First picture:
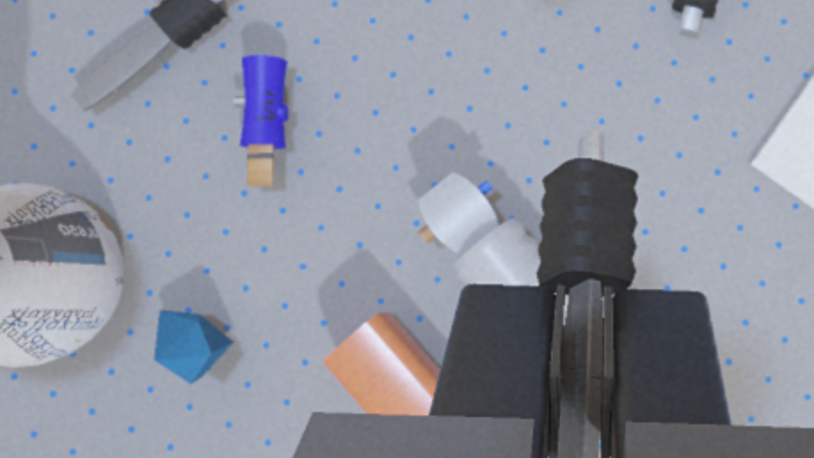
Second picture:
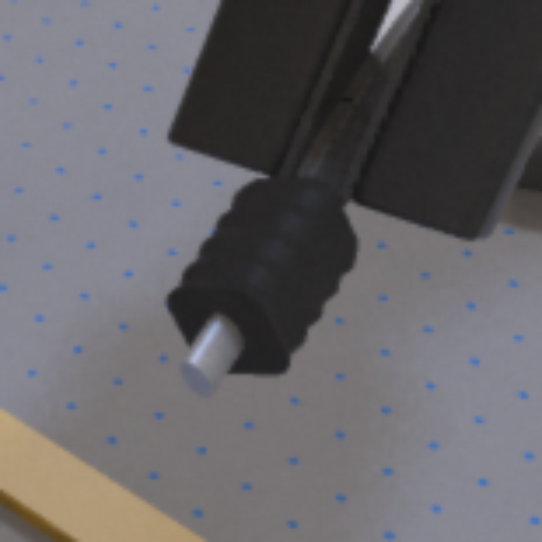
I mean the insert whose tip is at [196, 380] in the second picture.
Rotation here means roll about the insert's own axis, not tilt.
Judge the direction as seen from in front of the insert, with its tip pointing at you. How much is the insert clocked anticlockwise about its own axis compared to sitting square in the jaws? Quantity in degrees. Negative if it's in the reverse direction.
28

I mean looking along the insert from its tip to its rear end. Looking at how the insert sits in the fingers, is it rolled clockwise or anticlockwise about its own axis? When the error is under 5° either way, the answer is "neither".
anticlockwise

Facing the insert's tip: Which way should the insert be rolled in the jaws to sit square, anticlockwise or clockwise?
clockwise

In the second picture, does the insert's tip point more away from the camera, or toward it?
toward
